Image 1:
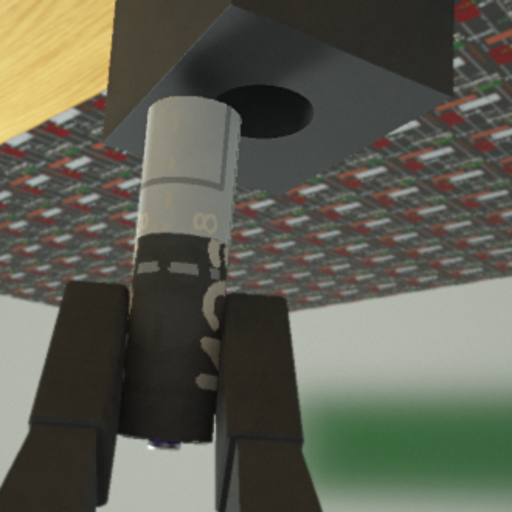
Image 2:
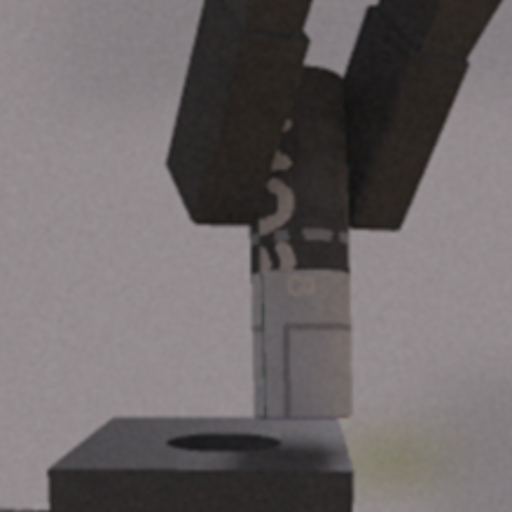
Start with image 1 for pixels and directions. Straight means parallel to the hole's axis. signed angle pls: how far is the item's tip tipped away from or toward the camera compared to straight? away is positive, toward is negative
-6°
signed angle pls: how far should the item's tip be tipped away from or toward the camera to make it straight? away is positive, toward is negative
+6°
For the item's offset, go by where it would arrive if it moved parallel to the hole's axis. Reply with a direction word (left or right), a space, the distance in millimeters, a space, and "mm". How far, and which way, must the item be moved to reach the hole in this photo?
right 10.4 mm
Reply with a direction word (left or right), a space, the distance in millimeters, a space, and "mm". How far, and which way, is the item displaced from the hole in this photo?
left 10.4 mm
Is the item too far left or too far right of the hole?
left
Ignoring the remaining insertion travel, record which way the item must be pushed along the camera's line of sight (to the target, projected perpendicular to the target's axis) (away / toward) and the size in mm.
Away, 4.9 mm
